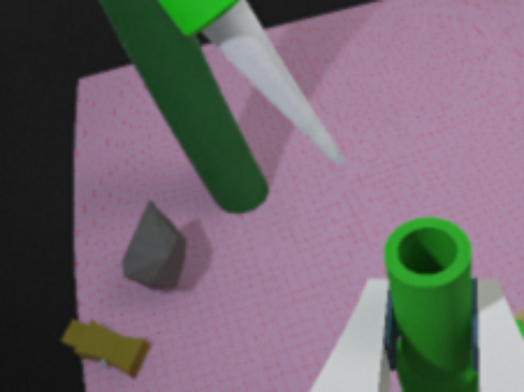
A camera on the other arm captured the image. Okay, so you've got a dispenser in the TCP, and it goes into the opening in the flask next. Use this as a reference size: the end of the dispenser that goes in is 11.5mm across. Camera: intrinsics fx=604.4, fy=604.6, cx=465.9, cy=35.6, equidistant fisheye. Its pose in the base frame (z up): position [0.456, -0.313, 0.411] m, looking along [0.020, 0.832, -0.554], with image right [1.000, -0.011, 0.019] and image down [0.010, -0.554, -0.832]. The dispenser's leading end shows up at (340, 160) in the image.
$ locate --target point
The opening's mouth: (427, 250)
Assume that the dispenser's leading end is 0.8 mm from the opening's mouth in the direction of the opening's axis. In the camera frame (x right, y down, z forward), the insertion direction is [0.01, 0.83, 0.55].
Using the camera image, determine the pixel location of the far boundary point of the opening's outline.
(422, 227)

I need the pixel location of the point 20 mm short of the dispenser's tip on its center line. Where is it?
(285, 95)

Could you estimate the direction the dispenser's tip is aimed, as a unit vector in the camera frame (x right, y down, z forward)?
[0.51, 0.78, 0.37]

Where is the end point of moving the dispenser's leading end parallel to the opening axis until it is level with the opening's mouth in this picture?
(340, 163)

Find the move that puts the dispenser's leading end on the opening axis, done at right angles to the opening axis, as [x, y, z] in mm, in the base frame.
[20.8, -24.5, 0.7]

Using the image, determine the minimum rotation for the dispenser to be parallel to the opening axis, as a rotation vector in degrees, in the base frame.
[7, 30, 0]

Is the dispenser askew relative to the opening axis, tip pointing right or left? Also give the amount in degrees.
28 degrees right

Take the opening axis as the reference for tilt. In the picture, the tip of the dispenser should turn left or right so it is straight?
left

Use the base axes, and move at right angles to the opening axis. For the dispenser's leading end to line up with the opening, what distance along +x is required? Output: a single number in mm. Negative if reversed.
+21

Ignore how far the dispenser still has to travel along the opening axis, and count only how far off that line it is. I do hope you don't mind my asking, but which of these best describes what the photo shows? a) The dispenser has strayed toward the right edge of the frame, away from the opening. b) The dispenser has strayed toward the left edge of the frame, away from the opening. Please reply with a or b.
b

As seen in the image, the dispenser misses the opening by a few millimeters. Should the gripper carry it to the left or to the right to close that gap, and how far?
To the right, 15 mm

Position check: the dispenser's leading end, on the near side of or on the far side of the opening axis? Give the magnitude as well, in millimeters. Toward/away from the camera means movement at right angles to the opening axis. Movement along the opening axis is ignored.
28 mm to the far side

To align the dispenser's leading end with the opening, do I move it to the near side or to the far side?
near side

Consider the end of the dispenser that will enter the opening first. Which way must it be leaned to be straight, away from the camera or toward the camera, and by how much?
Away from the camera, 15°

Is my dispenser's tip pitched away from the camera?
No.

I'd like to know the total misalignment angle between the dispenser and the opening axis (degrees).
31
